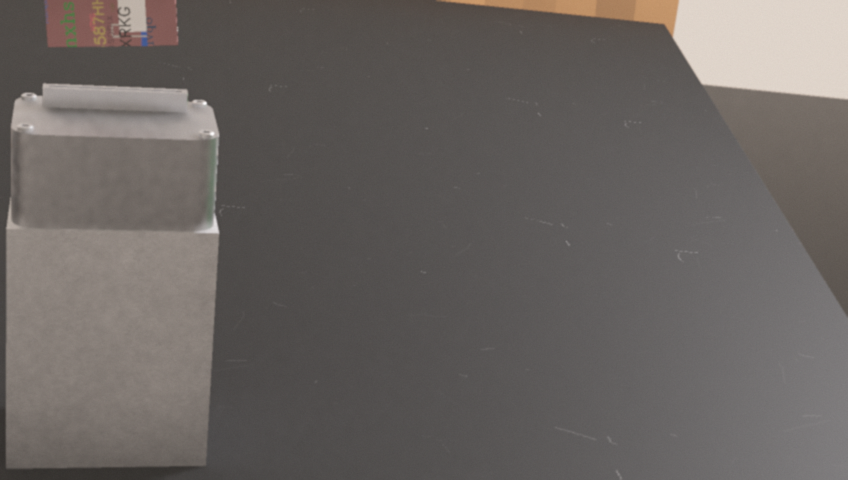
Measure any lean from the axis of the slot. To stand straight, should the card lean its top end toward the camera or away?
toward
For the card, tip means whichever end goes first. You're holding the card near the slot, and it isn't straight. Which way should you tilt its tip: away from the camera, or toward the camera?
away
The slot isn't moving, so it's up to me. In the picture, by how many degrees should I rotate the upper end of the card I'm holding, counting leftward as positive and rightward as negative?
-5°
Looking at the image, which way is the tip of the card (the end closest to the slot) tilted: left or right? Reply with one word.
right
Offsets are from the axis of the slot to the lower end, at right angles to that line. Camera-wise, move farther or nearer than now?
Nearer
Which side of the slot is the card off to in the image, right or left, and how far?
Left, 1.6 mm
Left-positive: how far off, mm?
1.6 mm
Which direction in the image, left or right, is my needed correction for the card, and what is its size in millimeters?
Right, 1.6 mm
